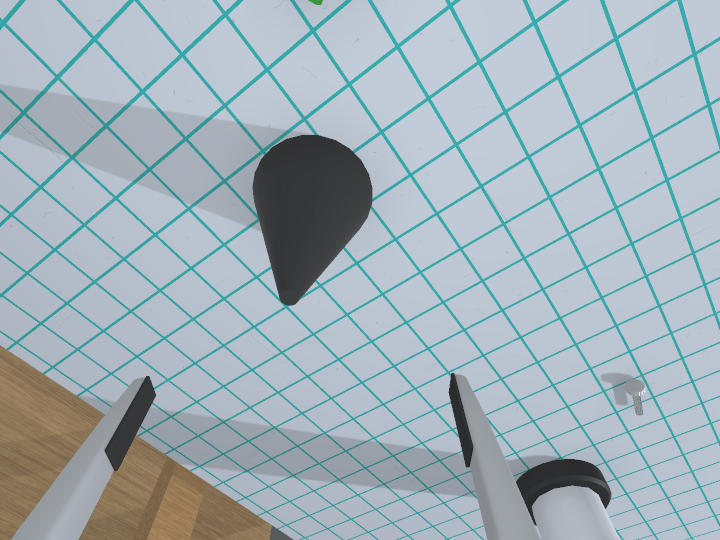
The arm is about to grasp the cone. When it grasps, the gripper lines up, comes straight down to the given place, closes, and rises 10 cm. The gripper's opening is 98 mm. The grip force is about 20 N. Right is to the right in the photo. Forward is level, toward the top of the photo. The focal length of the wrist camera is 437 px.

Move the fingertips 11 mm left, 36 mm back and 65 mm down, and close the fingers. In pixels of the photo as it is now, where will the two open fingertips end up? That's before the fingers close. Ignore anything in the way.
[200, 339] and [396, 337]

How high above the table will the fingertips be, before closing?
96 mm

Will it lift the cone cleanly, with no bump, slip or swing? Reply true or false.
false

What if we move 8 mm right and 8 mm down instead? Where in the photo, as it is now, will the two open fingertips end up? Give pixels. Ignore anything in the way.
[185, 367] and [468, 365]

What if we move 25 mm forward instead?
[132, 326] and [458, 323]

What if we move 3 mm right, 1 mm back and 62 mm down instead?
[215, 285] and [432, 283]
